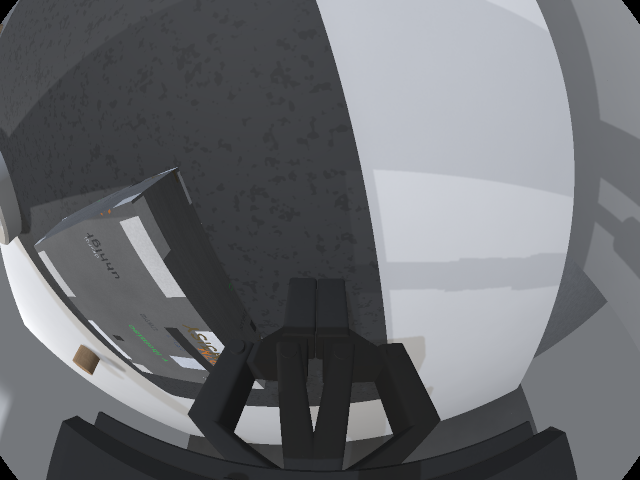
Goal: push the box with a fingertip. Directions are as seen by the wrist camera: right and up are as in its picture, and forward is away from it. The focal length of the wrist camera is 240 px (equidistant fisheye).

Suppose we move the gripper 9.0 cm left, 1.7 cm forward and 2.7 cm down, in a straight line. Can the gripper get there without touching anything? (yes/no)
no

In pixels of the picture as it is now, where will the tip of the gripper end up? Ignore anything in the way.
(159, 323)
